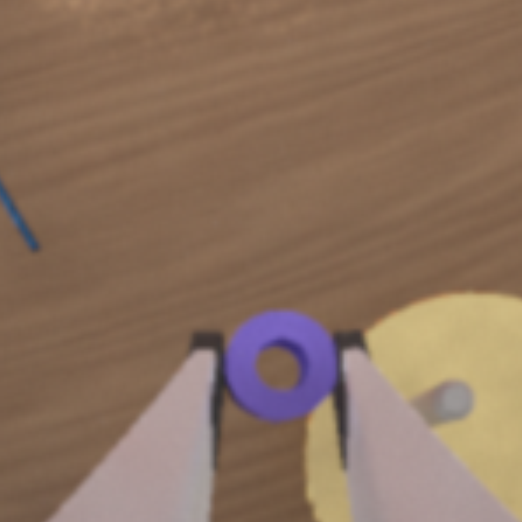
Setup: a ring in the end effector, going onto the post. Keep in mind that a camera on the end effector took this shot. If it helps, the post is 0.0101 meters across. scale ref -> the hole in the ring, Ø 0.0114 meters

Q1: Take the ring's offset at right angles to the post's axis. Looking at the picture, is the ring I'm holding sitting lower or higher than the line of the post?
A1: higher
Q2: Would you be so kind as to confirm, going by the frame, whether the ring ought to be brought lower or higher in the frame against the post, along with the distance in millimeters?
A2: Lower, 8.1 mm
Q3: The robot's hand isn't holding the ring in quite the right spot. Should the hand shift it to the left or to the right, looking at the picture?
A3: It should shift it to the right.
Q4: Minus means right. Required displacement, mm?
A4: -41.1 mm
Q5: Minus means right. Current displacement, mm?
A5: 41.1 mm
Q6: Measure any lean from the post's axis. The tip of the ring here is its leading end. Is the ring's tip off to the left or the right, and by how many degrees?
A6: The left, 6°
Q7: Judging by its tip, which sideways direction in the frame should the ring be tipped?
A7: Right
